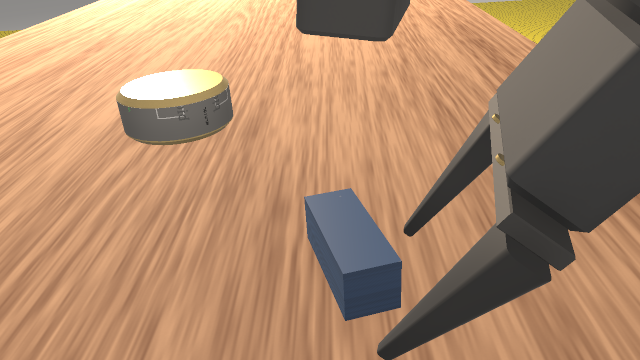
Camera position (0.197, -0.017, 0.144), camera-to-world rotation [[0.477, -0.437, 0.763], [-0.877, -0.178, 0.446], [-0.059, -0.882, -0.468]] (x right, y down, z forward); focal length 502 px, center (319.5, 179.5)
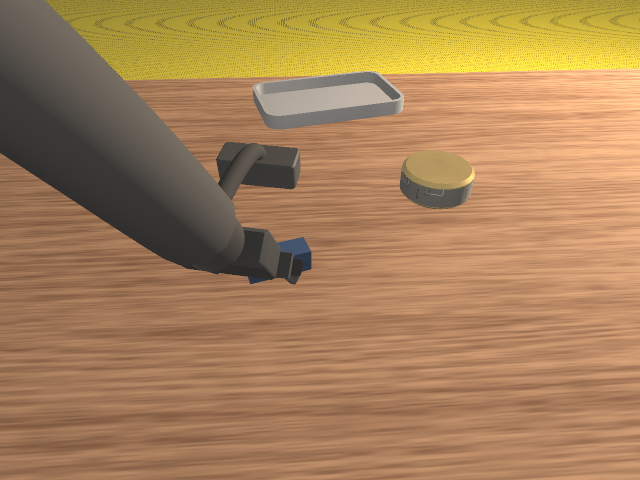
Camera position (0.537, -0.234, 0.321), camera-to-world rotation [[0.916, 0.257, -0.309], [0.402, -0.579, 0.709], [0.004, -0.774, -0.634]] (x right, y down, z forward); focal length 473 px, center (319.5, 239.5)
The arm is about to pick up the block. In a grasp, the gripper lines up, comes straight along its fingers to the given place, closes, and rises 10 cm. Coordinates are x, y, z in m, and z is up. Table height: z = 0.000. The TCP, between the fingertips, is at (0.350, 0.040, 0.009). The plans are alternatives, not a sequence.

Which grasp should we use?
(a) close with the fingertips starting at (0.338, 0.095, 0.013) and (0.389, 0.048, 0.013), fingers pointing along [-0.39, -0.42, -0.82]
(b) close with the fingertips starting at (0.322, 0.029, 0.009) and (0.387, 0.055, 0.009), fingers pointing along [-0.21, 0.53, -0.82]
(a)
